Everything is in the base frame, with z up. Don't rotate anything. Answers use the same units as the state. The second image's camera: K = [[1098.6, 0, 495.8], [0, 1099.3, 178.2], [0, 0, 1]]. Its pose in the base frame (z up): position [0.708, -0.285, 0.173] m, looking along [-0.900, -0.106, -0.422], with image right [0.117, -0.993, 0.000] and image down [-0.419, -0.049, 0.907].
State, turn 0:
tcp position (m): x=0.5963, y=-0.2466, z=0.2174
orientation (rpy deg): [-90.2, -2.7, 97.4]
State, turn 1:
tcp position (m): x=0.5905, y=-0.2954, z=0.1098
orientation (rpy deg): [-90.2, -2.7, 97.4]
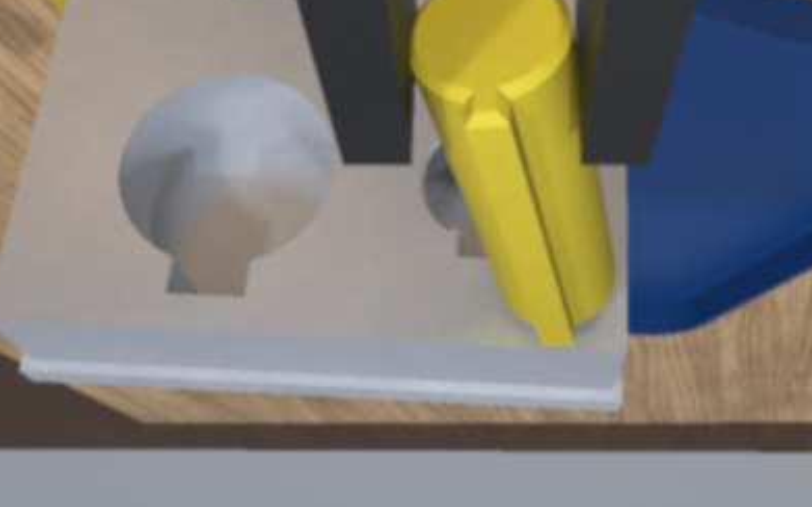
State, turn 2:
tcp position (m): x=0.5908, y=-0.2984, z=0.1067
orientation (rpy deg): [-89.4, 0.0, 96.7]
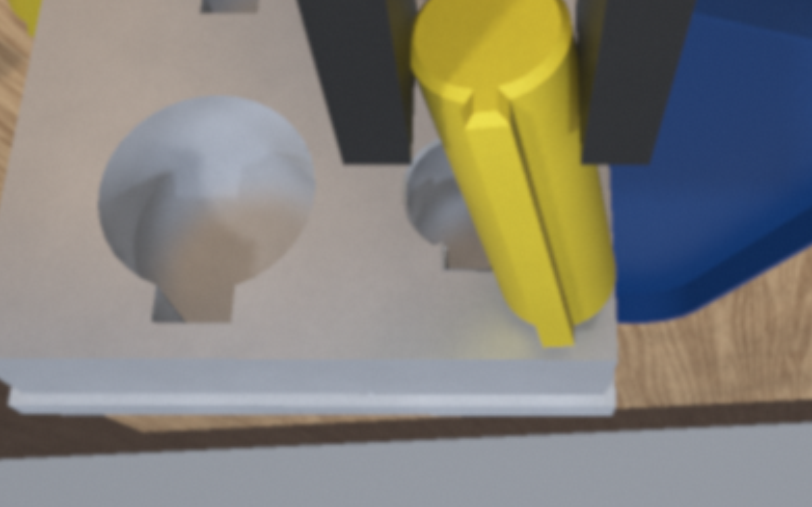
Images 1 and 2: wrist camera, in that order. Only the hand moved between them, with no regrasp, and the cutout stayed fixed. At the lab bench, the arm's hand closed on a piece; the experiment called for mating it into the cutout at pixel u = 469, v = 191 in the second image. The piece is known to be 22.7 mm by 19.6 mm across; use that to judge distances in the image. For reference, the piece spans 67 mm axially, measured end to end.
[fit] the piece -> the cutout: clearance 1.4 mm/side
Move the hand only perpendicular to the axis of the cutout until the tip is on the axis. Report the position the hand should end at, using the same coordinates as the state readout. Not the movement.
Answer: x=0.5892, y=-0.2835, z=0.0896
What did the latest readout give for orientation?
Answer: [-89.4, 0.0, 96.7]
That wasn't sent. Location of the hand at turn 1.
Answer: x=0.5905, y=-0.2954, z=0.1098
